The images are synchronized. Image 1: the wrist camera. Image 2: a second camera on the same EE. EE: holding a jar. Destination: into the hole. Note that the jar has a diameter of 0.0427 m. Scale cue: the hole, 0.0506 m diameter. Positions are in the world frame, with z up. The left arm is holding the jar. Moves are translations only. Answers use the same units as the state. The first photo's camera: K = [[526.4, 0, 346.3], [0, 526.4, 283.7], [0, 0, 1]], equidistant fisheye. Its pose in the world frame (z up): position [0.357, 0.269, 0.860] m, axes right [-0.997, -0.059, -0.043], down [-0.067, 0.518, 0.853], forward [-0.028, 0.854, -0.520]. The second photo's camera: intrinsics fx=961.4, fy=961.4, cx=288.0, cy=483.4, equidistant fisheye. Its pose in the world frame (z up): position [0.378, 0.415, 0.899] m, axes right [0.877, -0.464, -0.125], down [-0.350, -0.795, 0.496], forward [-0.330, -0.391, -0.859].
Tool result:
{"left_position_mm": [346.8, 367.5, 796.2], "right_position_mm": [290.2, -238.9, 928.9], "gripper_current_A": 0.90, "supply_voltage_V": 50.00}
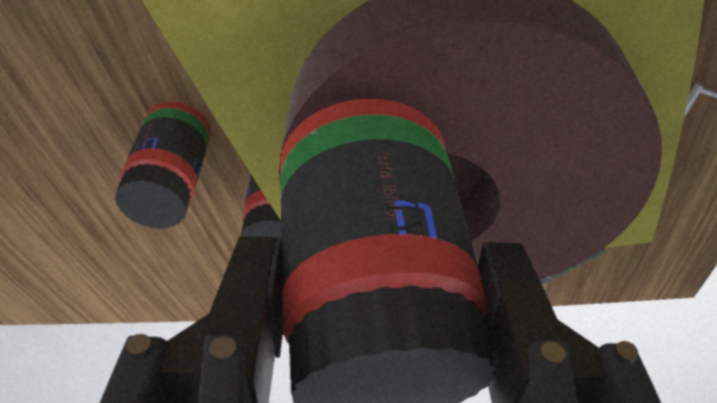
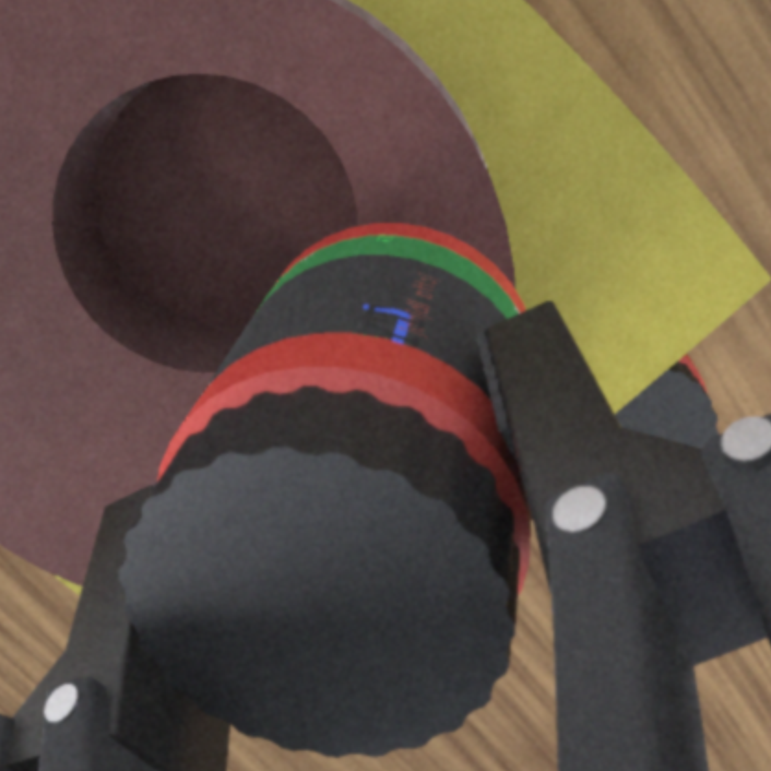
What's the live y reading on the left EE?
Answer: 367.5 mm
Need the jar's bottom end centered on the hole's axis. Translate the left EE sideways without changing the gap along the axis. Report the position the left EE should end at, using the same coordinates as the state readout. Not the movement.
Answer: [325.7, 396.7, 796.2]
